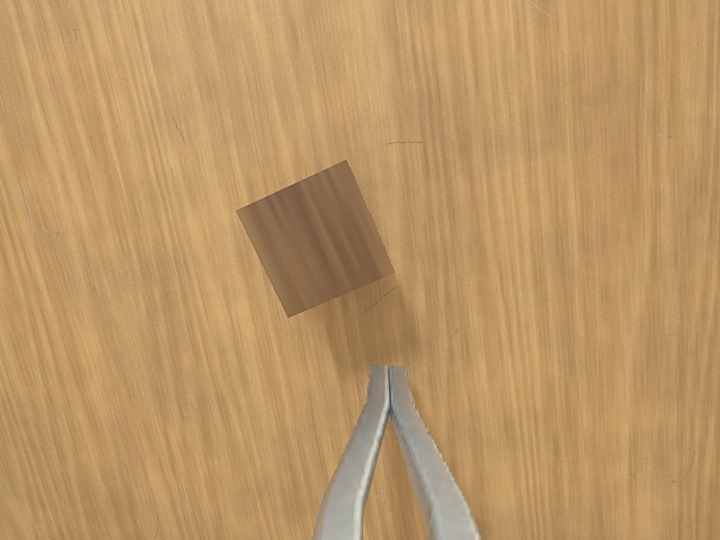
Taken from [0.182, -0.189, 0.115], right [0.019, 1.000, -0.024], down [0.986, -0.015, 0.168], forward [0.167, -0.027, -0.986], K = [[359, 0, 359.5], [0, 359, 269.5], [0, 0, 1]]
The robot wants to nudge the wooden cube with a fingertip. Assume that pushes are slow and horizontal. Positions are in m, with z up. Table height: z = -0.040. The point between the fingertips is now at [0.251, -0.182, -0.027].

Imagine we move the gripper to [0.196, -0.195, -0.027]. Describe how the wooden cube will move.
It slides, and turns counterclockwise by about 15° (seen from above).

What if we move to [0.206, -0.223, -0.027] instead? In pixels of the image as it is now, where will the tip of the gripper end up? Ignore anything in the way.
[286, 271]

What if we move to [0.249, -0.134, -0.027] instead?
[503, 368]

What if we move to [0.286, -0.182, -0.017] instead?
[389, 465]
